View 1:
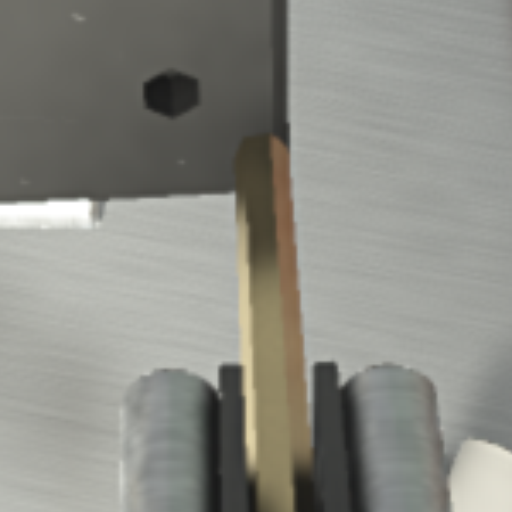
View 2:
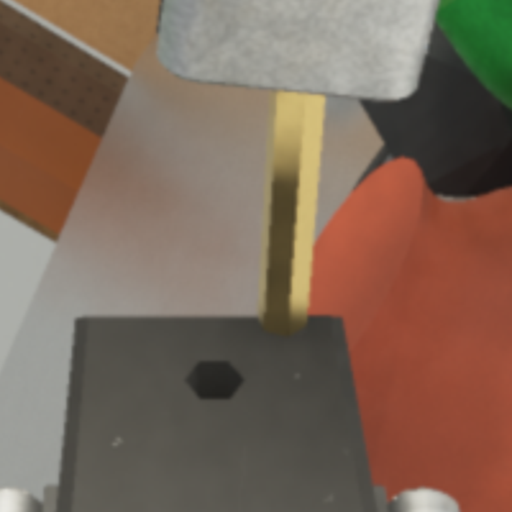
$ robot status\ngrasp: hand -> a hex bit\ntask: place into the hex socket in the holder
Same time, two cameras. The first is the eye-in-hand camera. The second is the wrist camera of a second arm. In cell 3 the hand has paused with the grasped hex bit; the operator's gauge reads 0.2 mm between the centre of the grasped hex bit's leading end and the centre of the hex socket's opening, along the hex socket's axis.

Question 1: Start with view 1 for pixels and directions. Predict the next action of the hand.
Swing the hex bit's back end 3 degrees right, pivoting on its tip. Turn it 20 degrees counterclockwise, as seen from its back end. Move the hex bit 7.3 mm left and 6.9 mm to the near side. Then guide it straight in.
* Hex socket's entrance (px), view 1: (171, 93)
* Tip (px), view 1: (261, 151)
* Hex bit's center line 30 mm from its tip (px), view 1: (276, 435)
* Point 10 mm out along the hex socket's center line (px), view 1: (175, 172)
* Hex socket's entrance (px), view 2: (214, 379)
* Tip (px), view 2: (281, 321)
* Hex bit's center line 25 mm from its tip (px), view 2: (296, 103)
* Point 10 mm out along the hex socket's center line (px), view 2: (214, 292)
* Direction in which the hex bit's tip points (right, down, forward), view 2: [0.01, 0.87, 0.50]
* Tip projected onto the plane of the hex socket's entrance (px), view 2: (281, 323)
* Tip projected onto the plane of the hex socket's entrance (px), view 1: (261, 149)
